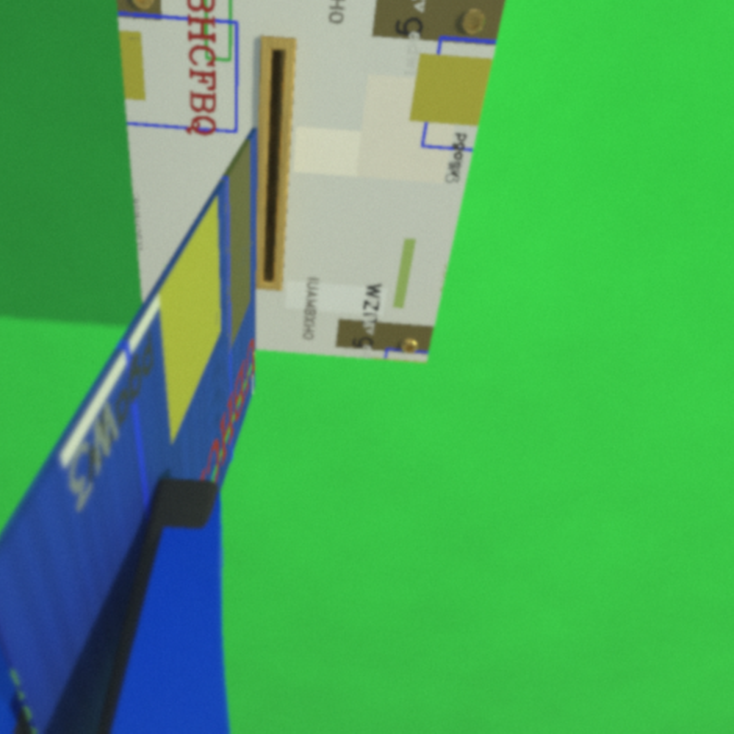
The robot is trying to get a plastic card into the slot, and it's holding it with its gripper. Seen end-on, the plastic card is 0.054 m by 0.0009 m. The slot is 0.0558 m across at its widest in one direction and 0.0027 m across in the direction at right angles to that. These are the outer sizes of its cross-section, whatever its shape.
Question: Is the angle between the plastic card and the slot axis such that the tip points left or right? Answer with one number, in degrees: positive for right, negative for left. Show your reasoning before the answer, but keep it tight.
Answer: Tip at (254, 274)
50 mm back along its center line: (172, 471)
If it were straight, that would be at (214, 477)
The difference has a component of 42.5 px left
At about 7.96 px/mm, that's 42.5 / 7.96 = 5.3 mm
Its rear end leans asin(5.3 / 50) = 6° that way, so its tip points right
Answer: 6
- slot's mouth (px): (272, 179)
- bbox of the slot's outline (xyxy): [262, 50, 284, 283]
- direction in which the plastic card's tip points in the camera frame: [0.16, -0.59, 0.79]
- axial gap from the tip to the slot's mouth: 42.4 mm
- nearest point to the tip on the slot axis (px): (254, 273)
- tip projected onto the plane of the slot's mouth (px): (272, 179)
